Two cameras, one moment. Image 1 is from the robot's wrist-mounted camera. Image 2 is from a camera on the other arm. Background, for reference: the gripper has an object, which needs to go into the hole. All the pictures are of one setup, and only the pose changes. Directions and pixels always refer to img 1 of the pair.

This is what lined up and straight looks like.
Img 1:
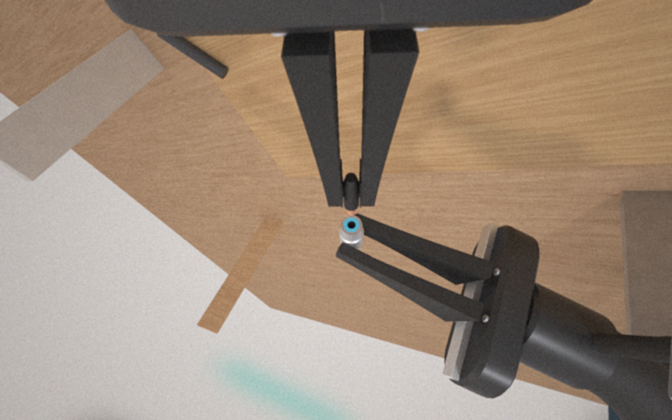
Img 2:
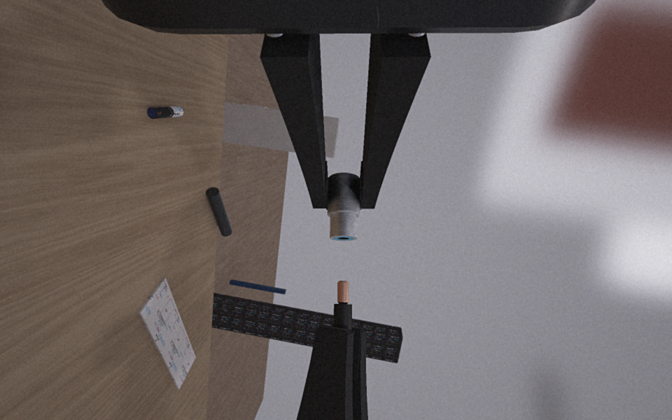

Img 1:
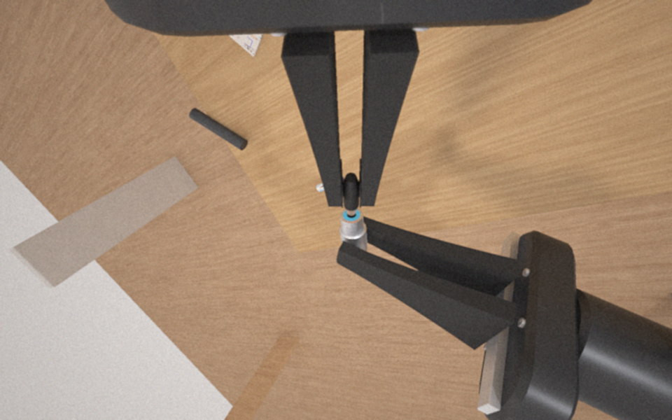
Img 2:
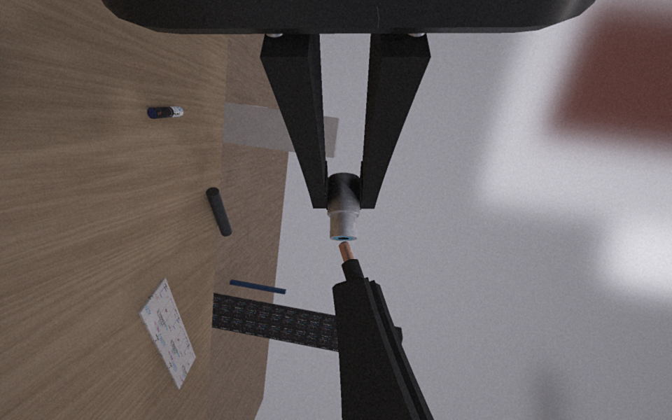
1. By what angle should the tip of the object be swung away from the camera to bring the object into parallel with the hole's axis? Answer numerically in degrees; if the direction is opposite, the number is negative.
-21

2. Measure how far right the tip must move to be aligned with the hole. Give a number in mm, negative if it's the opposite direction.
-0.1

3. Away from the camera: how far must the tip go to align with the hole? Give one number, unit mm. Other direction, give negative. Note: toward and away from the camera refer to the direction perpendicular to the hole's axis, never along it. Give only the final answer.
-0.1
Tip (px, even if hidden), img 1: (351, 211)
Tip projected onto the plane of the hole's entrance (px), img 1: (351, 214)
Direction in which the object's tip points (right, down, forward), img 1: [0.05, 0.41, 0.91]

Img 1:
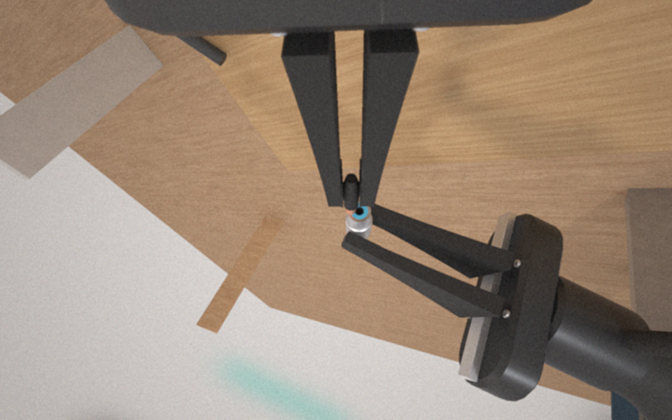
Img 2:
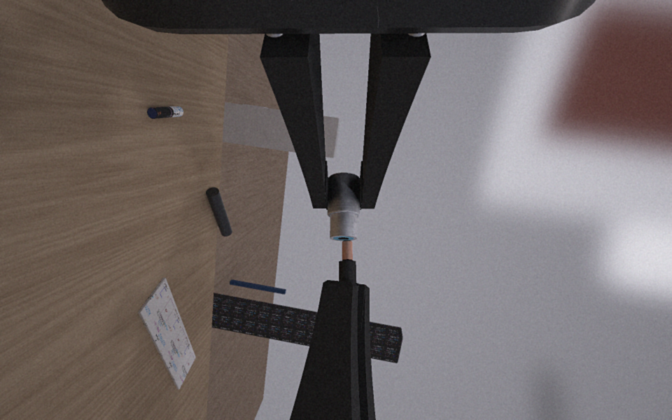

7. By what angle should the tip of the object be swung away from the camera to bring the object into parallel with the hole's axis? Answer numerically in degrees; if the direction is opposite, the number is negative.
-1

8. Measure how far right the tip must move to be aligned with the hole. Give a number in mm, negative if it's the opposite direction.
+5.1
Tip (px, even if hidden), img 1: (350, 211)
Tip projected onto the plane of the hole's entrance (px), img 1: (350, 211)
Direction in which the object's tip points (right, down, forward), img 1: [0.04, 0.39, 0.92]
